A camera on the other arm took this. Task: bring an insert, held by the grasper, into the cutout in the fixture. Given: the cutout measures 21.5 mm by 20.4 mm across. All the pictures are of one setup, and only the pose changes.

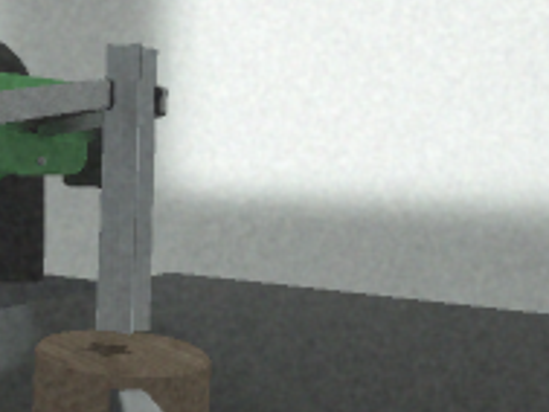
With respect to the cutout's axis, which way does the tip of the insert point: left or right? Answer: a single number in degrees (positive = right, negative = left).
0
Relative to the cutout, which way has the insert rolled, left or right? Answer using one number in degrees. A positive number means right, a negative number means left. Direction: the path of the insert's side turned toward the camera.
+25

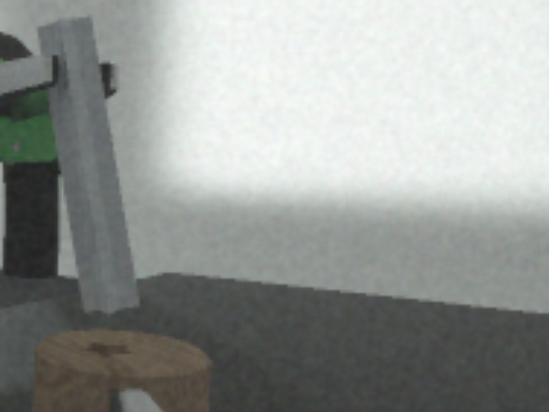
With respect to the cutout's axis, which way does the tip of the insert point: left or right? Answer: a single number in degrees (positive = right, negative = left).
+12
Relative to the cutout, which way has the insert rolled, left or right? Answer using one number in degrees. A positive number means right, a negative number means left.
-3

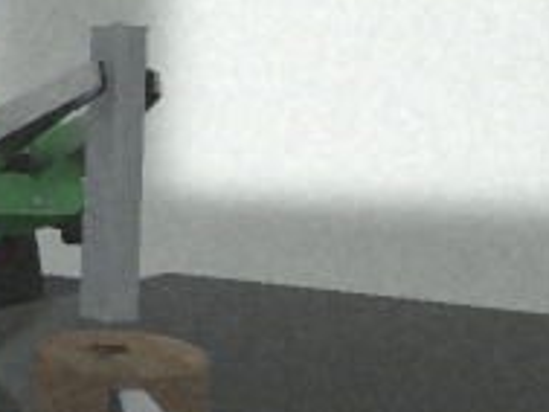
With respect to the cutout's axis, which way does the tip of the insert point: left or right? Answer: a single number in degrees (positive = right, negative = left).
0
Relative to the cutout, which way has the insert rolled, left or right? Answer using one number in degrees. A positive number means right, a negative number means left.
0

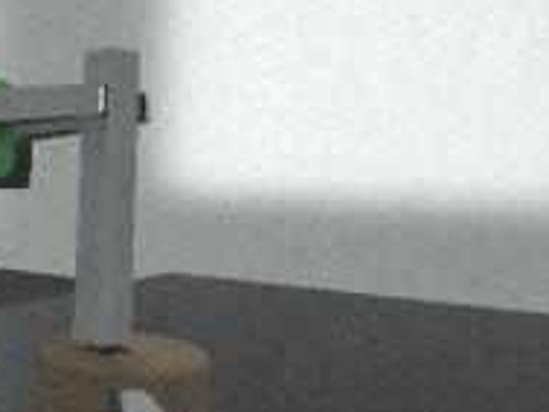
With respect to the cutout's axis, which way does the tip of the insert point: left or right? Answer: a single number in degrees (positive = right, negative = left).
0
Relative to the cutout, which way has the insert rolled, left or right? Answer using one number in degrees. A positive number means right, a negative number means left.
-1

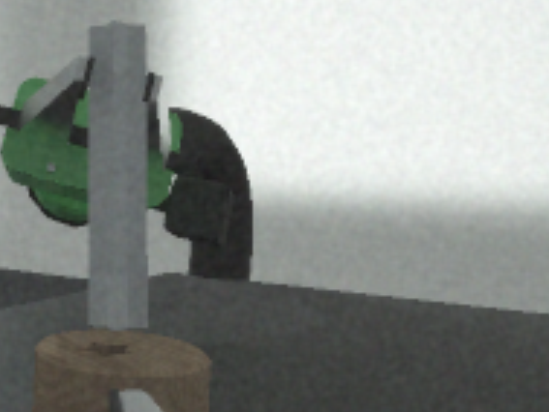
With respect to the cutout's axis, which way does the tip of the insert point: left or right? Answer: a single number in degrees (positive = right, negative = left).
+2
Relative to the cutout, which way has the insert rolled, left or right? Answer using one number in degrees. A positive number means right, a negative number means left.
-3

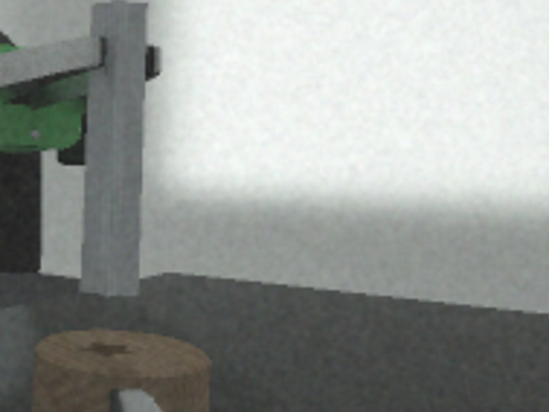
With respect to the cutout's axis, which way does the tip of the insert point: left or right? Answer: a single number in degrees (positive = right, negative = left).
0
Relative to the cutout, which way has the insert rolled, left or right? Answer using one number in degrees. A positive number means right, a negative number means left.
0

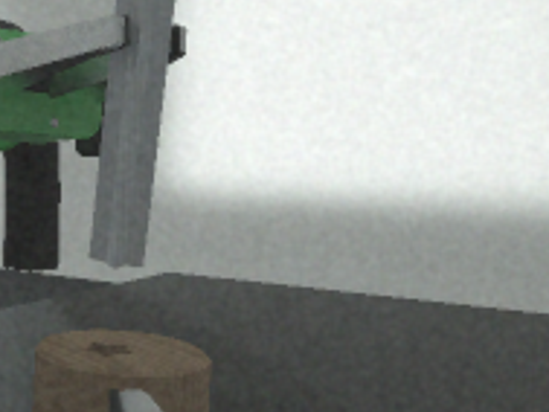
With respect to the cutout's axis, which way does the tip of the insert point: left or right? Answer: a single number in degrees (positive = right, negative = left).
-4
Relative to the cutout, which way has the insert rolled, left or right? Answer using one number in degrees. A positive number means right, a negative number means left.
-1
